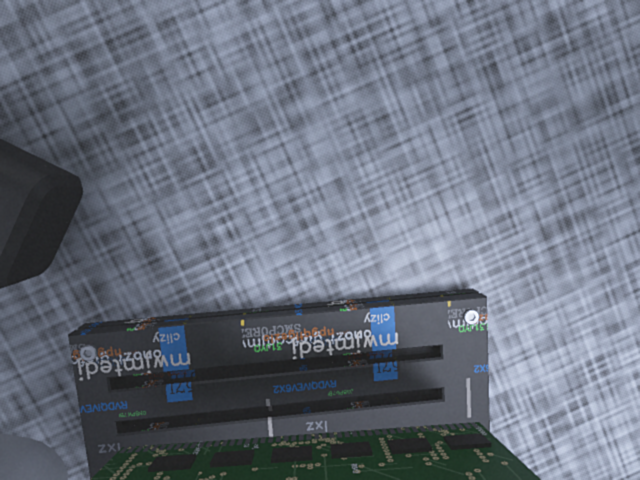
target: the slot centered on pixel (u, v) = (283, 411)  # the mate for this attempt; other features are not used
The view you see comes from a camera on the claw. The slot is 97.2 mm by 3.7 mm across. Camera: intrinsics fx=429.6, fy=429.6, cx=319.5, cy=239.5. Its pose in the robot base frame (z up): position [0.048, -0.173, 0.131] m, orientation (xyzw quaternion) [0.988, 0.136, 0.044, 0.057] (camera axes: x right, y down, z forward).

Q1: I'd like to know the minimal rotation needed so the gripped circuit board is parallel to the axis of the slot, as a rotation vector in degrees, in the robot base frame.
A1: [9, 5, 0]

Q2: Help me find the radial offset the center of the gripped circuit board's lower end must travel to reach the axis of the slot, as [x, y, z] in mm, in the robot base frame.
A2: [-5.4, -1.4, 0.0]

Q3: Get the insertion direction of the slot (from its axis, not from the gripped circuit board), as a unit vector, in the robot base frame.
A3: [0.00, 0.00, -1.00]

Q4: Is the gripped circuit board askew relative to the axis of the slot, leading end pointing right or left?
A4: Right

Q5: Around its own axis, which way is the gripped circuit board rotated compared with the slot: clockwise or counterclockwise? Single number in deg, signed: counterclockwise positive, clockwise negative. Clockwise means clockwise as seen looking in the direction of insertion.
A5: -1

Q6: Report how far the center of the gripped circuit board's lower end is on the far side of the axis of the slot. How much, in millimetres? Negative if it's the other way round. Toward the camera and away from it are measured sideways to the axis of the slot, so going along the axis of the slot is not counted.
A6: +0.1

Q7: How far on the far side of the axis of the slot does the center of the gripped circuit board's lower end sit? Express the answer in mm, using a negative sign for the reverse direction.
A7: +0.1

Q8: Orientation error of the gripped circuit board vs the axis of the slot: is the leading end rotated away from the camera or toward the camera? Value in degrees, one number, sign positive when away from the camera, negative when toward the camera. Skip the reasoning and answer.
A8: +10

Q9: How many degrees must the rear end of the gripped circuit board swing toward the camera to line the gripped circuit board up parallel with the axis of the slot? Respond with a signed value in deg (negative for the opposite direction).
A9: -10

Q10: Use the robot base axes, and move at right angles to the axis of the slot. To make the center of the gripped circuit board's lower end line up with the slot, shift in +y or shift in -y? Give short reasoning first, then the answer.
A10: Move right ≈ -5.6 mm, along [0.96, 0.28, 0.00]
Move away from the camera ≈ -0.1 mm, along [0.28, -0.96, 0.00]
y: -5.6 × 0.28 + -0.1 × -0.96 = -1.5 mm
Answer: -y

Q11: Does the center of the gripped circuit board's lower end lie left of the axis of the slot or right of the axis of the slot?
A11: Right

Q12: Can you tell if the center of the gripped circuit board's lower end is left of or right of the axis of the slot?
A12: Right
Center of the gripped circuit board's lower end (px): (303, 437)
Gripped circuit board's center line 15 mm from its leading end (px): (302, 463)
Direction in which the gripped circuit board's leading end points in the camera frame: [-0.03, 0.06, 1.00]
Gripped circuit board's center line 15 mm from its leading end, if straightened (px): (305, 474)
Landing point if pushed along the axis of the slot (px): (301, 410)
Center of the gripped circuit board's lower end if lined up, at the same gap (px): (282, 437)
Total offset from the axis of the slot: 5.6 mm
